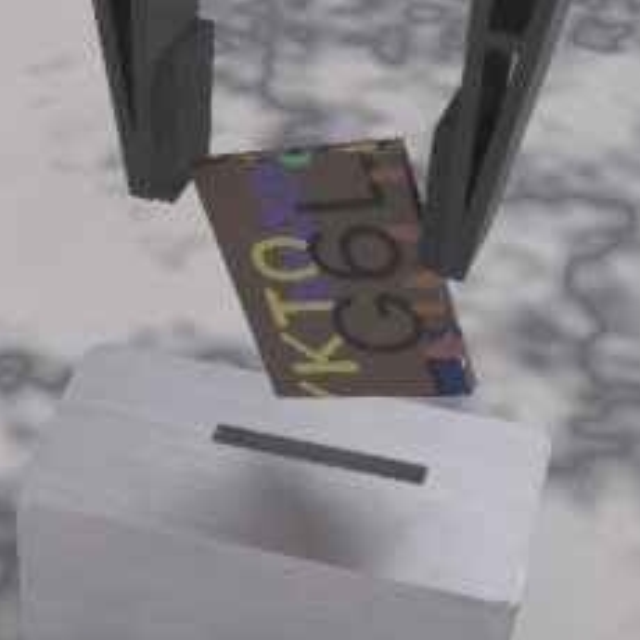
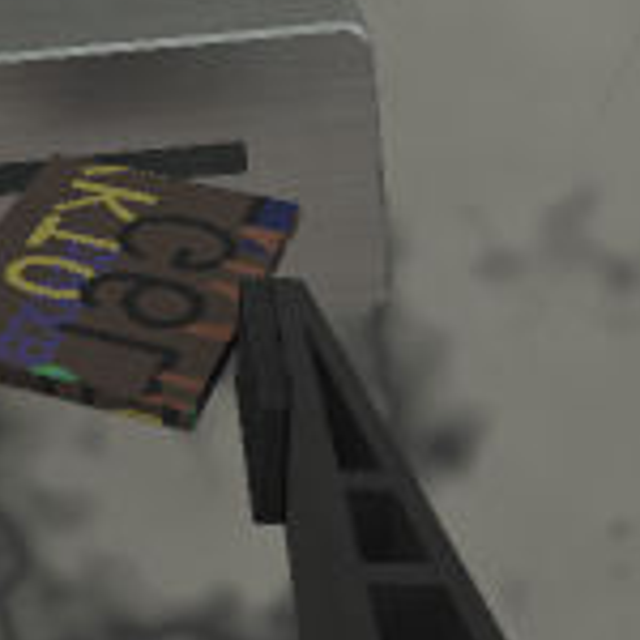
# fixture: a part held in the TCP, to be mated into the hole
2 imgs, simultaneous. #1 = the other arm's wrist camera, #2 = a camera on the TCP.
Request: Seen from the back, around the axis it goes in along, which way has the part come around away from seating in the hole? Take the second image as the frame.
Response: Clockwise
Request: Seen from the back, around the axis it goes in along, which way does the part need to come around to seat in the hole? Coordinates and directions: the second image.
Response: Counterclockwise
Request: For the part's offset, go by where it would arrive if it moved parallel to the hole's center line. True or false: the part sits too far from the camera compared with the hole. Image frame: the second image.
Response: False
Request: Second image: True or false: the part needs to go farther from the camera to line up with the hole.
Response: True
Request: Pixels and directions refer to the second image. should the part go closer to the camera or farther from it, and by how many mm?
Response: farther from the camera, 2.3 mm
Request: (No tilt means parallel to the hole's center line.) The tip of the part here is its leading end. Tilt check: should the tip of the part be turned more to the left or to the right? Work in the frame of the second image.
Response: left
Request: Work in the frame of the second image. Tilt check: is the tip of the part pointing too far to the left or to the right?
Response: right
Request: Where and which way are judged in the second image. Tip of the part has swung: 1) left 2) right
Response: 2
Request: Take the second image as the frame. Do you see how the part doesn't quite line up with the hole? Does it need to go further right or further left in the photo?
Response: It needs to go further left.
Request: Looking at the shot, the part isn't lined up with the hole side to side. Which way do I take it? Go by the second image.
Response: Left
